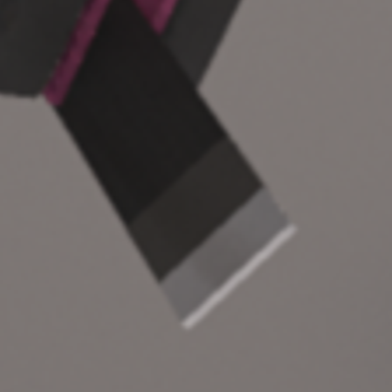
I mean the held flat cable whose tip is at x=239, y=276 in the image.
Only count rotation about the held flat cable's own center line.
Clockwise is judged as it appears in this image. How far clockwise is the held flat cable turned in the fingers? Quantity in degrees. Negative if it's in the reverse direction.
27
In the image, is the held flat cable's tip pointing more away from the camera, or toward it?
Toward
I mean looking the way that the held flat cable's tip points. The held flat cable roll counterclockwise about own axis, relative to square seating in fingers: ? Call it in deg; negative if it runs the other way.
27
